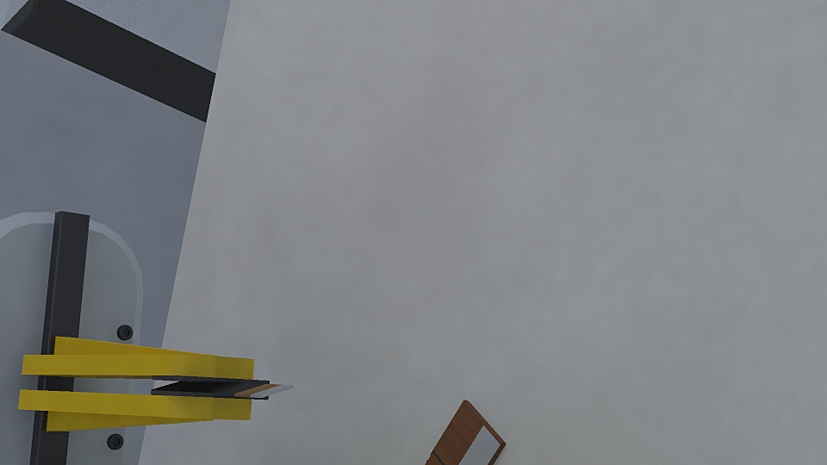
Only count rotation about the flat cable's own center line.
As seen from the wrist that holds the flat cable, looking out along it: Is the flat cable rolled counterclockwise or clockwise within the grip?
clockwise
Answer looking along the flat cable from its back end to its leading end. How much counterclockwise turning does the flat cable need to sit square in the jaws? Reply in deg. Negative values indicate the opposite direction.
17.3
